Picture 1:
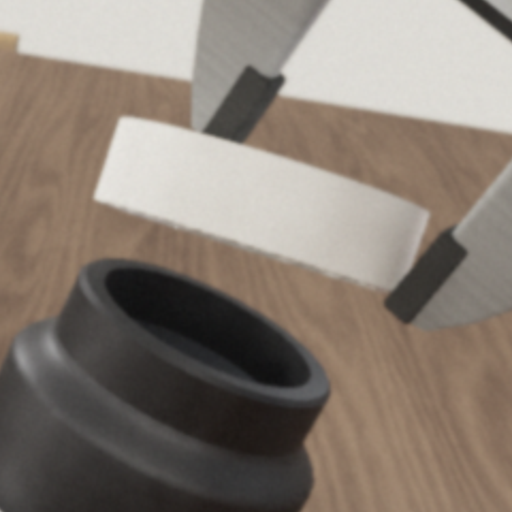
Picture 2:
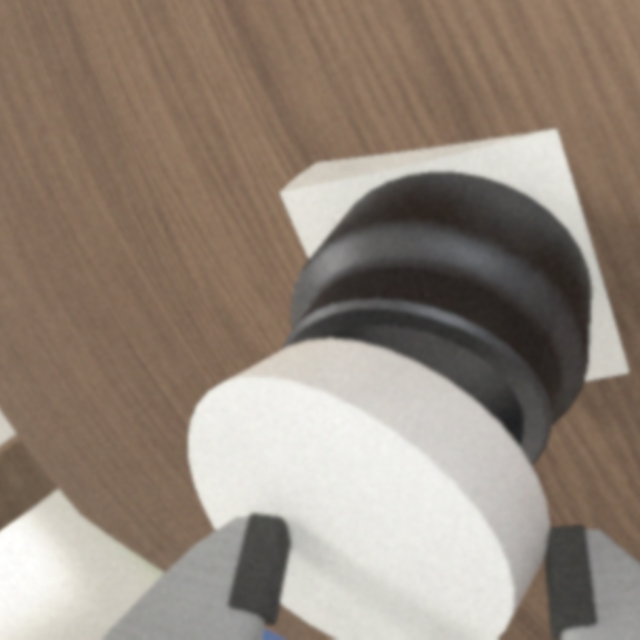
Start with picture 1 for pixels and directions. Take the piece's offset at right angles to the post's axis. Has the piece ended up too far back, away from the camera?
No

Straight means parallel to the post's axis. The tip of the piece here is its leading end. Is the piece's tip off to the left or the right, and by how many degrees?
The right, 9.1°

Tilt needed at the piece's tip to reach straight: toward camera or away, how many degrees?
Away, 15.1°
